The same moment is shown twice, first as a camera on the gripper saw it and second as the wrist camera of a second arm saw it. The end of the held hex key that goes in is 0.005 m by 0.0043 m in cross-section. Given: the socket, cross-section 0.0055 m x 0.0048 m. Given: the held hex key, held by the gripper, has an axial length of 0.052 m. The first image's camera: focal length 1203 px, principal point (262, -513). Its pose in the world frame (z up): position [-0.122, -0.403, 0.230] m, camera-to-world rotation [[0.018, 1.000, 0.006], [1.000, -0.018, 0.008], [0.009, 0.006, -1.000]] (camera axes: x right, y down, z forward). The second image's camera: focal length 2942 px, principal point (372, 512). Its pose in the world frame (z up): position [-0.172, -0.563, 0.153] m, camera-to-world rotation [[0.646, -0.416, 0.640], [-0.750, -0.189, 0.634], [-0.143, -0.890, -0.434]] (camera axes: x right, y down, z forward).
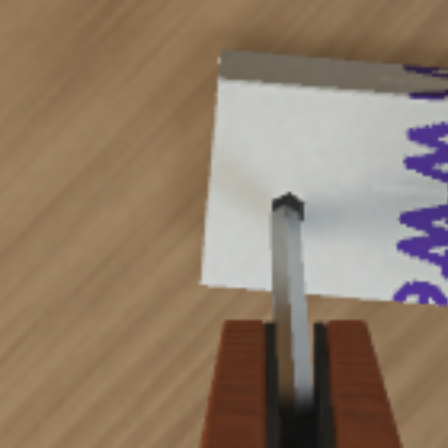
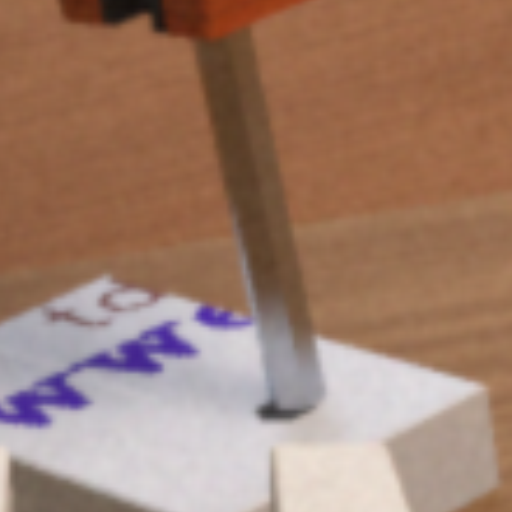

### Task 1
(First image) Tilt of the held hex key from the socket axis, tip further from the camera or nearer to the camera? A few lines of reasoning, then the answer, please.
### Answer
Tip at (284, 220)
30 mm back along its center line: (292, 360)
If it were straight, that would be at (291, 373)
The difference has a component of 11.9 px nearer to the camera
At about 8.19 px/mm, that's 11.9 / 8.19 = 1.5 mm
Its back end leans asin(1.5 / 30) = 3° that way, so its tip points further from the camera
Final answer: further
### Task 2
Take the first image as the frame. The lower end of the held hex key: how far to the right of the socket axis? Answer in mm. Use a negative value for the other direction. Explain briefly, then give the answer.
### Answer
Tip at (284, 220), socket at (287, 210)
Gap along the axis ≈ 0.3 mm
Pushed straight in, it lands at (284, 219)
Its miss has a component of 3.9 px to the left
Scale that way ≈ 6.82 px/mm
Offset = 3.9 / 6.82 = 0.6 mm
Final answer: -0.6
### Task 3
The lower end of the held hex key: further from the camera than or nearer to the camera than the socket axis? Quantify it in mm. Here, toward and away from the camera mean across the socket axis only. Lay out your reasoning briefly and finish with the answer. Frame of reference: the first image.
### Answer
The first image: tip at (284, 220), socket at (287, 210)
The second image: tip at (299, 401), socket at (284, 409)
Let g be the gap along the axis, d the offset away from the first image's camera, and s the offset to the right in the first image
s ≈ -0.6 mm
In the first image it looks 1.3 mm out along the axis: 0.52 g + 0.85 d = 1.3
In the second image it looks 0.4 mm out along the axis: 0.92 g + 0.28 d + 0.28 s = 0.4
Solving: g = 0.2 mm, d = 1.4 mm
Final answer: 1.4 mm further
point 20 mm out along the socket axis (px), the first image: (292, 304)
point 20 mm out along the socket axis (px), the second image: (246, 184)
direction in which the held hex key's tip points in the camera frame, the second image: [0.18, 0.87, 0.46]
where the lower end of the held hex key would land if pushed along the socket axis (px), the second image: (300, 403)
